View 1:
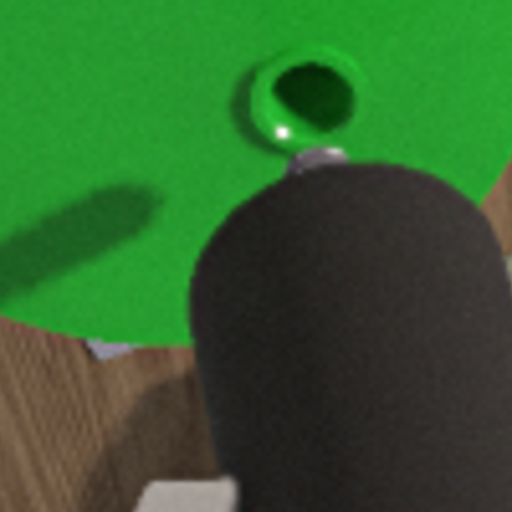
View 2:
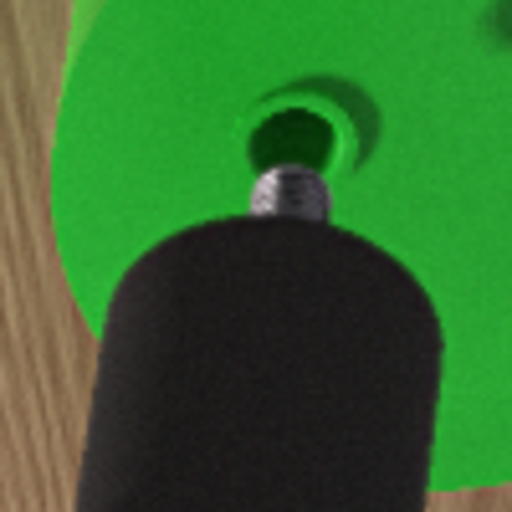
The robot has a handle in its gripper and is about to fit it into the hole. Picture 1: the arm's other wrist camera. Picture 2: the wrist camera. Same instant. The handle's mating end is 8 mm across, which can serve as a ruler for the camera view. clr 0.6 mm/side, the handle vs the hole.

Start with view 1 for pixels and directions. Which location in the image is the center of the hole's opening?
[309, 103]
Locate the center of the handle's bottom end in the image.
[317, 177]
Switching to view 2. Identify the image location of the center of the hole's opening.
[294, 149]
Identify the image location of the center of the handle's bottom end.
[292, 196]
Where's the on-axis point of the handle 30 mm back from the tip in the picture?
[262, 409]
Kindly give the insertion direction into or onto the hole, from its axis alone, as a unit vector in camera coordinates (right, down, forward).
[0.06, -0.72, 0.69]
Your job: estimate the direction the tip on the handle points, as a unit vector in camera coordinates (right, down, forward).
[0.16, -0.75, 0.64]
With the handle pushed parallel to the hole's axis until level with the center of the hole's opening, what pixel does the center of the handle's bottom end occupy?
[289, 134]
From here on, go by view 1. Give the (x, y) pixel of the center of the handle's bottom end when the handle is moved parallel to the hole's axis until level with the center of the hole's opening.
[315, 117]
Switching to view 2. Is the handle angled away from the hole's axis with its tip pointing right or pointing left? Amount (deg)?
right, 6°
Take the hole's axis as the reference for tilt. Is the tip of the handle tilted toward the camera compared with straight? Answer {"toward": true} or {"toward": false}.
{"toward": true}
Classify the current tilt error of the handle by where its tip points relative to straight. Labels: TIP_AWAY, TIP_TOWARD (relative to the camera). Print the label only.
TIP_TOWARD
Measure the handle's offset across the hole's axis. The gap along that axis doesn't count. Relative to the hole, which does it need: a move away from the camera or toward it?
away
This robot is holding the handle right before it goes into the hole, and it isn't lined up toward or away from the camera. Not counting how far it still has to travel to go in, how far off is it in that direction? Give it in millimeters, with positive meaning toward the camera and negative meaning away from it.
+1.9 mm
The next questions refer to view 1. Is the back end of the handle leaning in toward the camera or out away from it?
toward
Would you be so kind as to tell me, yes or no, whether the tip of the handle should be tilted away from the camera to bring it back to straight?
No
